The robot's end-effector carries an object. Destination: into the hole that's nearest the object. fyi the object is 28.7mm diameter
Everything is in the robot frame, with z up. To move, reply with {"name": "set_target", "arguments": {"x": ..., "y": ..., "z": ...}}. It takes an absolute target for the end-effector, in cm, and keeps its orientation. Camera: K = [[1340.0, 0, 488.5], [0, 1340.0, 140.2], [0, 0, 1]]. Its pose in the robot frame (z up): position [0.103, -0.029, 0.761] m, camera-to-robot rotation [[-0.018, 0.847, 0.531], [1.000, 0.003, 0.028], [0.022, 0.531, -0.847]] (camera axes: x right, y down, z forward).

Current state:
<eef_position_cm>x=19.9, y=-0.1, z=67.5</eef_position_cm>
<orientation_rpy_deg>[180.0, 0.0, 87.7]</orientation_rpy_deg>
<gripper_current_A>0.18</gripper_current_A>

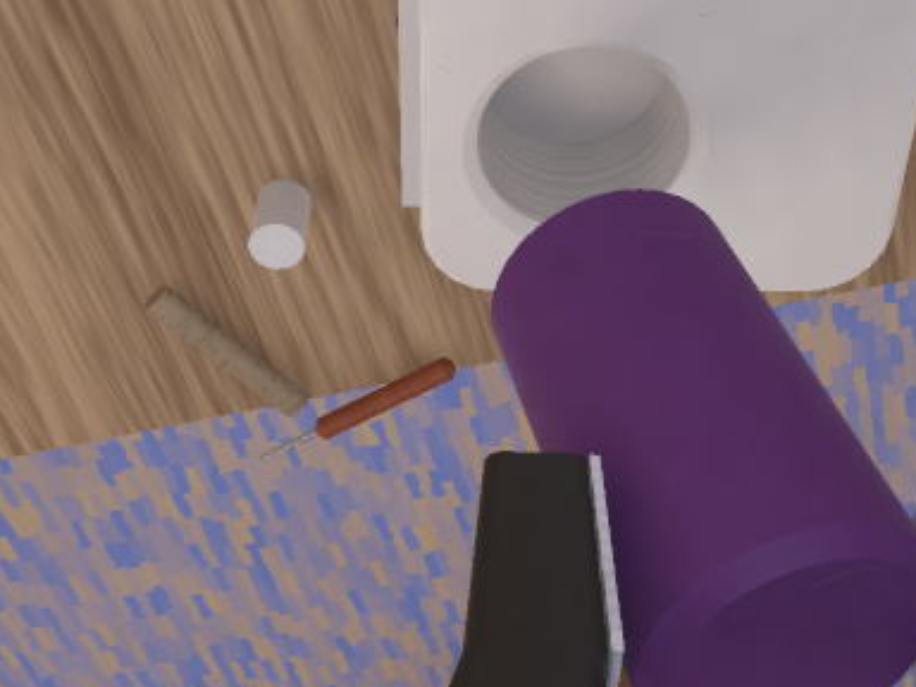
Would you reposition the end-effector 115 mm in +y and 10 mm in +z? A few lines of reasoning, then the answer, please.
Now at x=19.9, y=-0.1, z=67.5
Move by x=0.0, y=11.5, z=1.0
x: 19.9 + 0.0 = 19.9
y: -0.1 + 11.5 = 11.4
z: 67.5 + 1.0 = 68.5
Answer: {"name": "set_target", "arguments": {"x": 19.9, "y": 11.4, "z": 68.5}}
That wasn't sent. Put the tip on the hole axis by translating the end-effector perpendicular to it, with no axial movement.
{"name": "set_target", "arguments": {"x": 19.9, "y": -0.1, "z": 67.5}}
